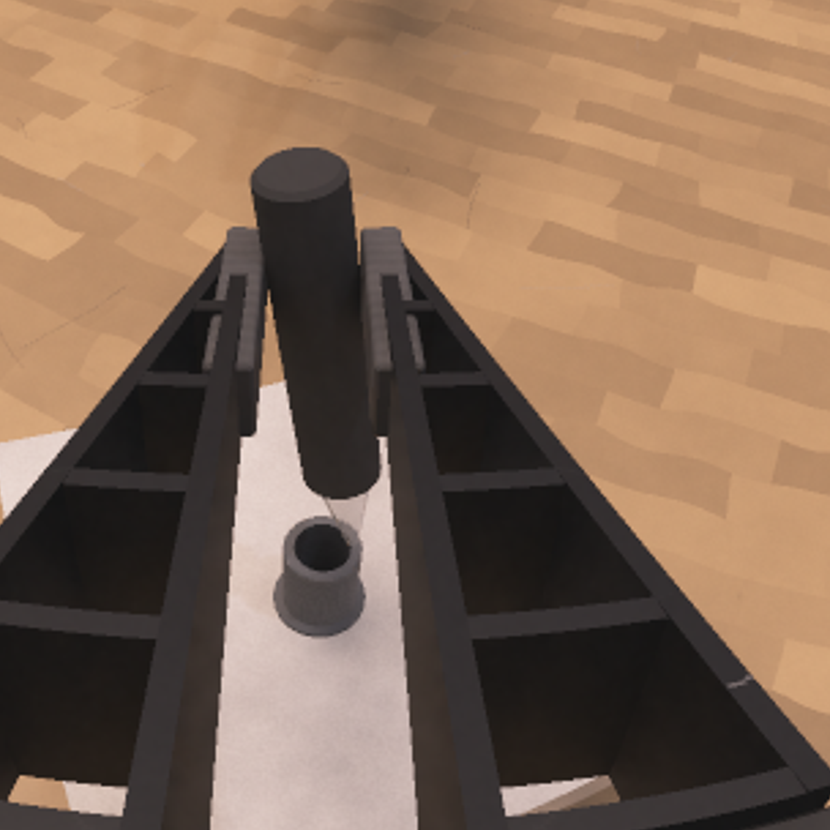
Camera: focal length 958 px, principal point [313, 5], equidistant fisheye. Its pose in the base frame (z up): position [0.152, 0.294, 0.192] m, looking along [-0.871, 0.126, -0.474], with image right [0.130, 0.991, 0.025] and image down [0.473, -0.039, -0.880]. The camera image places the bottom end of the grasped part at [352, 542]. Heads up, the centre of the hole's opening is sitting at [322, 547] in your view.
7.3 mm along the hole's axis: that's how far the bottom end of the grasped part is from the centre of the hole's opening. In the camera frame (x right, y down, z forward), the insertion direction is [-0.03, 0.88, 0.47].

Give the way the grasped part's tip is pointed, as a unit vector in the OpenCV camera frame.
[0.11, 0.92, 0.36]
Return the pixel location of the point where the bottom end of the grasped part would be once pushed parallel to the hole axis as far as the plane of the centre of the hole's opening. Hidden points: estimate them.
[350, 559]
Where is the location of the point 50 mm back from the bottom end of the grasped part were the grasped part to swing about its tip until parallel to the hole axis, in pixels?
[370, 384]
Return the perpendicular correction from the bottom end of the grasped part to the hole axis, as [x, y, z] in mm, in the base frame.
[-3.5, -5.0, 0.0]
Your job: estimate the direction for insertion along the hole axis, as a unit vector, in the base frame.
[0.00, 0.00, -1.00]
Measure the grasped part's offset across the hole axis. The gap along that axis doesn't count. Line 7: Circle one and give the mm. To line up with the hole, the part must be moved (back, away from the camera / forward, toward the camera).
Back, away from the camera, 2.3 mm
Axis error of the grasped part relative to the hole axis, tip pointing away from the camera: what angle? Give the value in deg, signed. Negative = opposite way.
-6
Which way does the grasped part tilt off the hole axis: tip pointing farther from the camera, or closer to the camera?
closer
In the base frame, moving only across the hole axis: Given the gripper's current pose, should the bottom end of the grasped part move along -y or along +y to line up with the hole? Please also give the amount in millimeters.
-y, 5.0 mm
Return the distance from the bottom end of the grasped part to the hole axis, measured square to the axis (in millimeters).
6.2 mm
